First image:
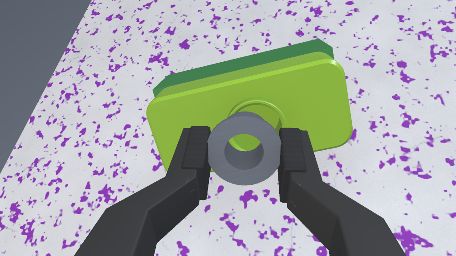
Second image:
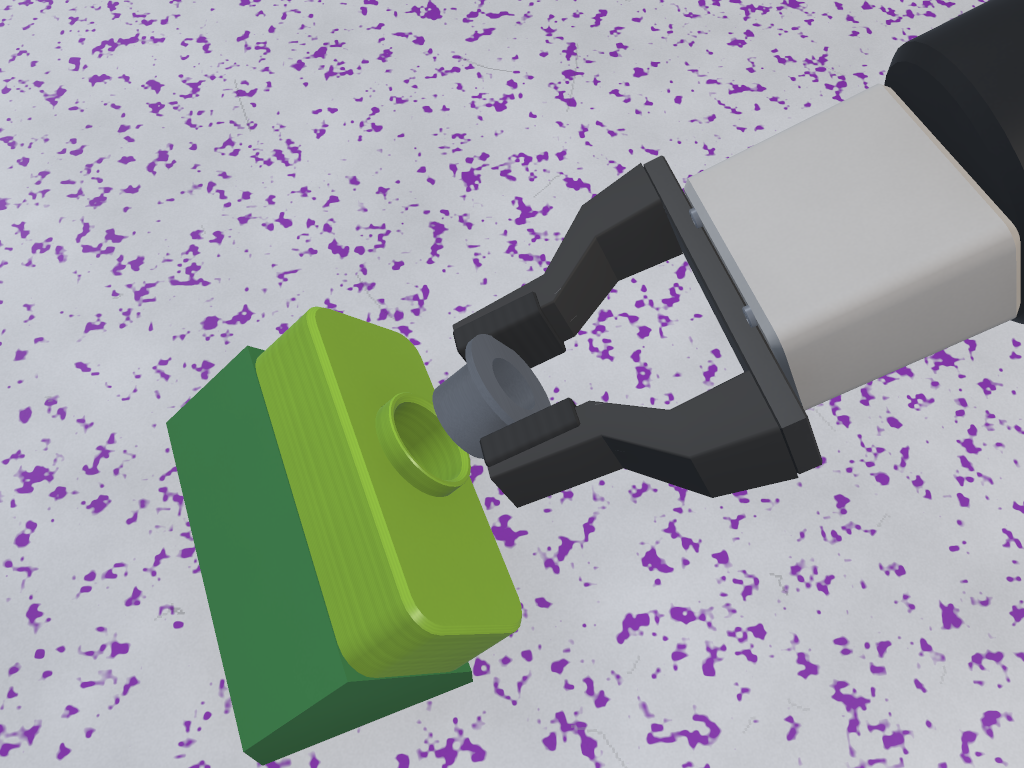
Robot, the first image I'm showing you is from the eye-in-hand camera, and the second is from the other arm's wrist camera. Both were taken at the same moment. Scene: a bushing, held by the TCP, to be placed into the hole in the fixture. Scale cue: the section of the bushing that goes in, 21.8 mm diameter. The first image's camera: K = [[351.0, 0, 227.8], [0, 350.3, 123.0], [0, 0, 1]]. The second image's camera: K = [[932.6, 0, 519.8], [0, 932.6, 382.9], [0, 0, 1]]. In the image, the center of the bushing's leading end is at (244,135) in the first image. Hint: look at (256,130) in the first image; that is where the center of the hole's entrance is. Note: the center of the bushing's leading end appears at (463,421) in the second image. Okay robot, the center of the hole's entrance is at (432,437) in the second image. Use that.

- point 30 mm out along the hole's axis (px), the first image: (257,158)
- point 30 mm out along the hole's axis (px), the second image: (515,372)
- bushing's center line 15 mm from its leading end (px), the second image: (508,388)
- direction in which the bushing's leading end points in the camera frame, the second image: [-0.74, 0.56, 0.38]
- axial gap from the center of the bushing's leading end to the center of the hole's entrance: 13.1 mm
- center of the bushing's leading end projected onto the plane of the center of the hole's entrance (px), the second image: (427,449)
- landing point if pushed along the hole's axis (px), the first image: (245,124)

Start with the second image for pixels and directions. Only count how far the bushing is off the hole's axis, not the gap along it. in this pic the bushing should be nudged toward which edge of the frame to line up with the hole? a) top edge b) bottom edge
a

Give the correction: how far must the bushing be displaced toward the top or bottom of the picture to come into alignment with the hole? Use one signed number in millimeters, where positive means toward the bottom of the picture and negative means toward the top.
-1.7 mm

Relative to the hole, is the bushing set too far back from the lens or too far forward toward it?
Too far forward toward the lens, 5.6 mm.

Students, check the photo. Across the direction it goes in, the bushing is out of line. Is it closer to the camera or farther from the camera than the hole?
Closer

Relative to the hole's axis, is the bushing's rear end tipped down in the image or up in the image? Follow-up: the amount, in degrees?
down, 1°

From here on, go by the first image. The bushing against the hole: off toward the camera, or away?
toward the camera

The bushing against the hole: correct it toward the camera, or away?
away

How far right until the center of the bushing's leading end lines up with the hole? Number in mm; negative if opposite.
5.1

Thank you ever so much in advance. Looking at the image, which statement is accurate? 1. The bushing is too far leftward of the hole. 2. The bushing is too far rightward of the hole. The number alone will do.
1
